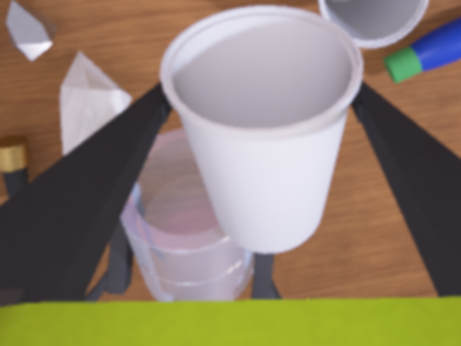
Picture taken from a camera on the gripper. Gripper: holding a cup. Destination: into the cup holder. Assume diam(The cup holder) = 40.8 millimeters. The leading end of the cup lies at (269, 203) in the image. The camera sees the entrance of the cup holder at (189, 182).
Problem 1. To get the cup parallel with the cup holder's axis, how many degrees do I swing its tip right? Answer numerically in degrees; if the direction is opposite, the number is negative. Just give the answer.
-3
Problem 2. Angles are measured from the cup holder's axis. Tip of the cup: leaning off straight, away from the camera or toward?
Toward
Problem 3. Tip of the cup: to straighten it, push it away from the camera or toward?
Away
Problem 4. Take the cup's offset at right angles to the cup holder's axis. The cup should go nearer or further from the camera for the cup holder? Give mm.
Further, 12.2 mm.
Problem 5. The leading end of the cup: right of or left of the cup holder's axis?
Right
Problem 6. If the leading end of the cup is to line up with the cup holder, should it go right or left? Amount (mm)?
28.4 mm left
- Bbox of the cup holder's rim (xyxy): [132, 138, 244, 235]
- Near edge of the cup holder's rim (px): (188, 235)
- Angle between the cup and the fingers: 69°
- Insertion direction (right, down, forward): [-0.05, 0.71, 0.70]
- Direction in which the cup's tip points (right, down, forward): [0.02, 0.78, 0.63]
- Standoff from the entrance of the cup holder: 2.3 mm
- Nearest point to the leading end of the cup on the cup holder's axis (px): (188, 179)
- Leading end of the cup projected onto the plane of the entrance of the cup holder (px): (269, 206)
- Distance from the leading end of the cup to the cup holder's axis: 30.9 mm
